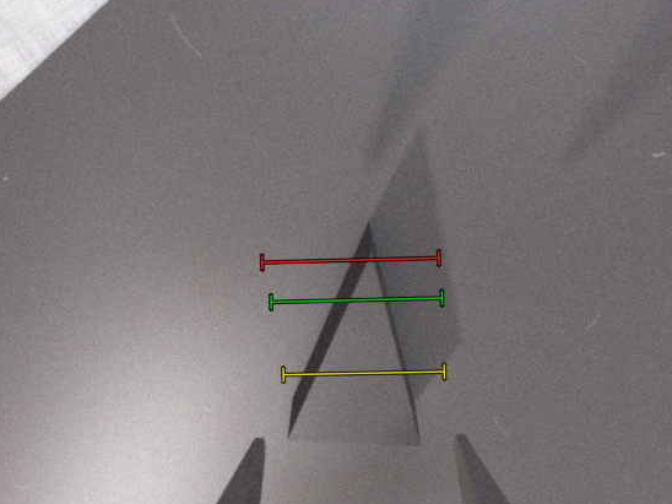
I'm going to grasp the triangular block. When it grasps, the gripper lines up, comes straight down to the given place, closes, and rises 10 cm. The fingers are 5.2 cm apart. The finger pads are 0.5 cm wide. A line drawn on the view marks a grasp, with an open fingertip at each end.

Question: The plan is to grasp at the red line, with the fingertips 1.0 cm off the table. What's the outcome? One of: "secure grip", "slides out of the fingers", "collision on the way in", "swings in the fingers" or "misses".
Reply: secure grip
